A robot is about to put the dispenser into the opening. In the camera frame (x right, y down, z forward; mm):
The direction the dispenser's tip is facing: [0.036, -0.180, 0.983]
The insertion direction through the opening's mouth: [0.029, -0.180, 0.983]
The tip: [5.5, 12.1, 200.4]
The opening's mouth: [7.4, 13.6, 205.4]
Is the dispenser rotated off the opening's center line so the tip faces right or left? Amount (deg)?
right, 0.4 degrees
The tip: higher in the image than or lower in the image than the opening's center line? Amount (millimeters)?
higher, 2.3 mm
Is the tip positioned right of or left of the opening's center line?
left
